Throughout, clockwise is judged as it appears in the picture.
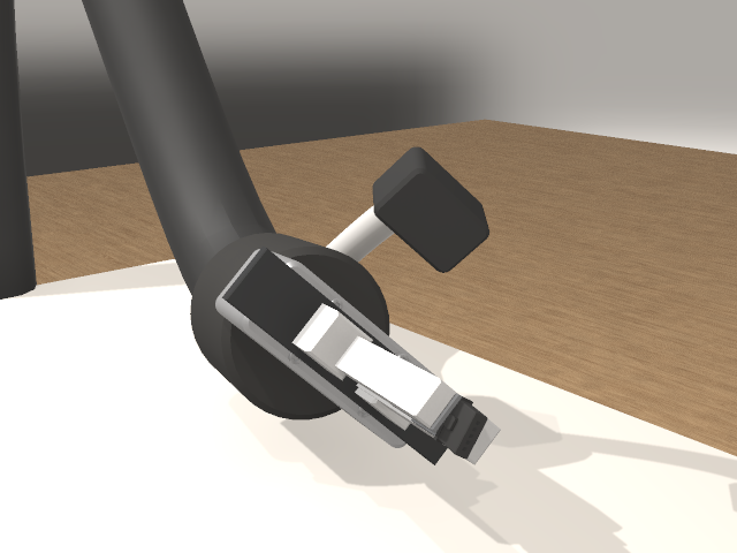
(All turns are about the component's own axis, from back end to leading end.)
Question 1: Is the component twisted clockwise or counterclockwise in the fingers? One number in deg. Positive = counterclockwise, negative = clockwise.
13

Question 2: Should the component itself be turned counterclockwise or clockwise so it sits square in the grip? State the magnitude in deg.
Clockwise, 13°
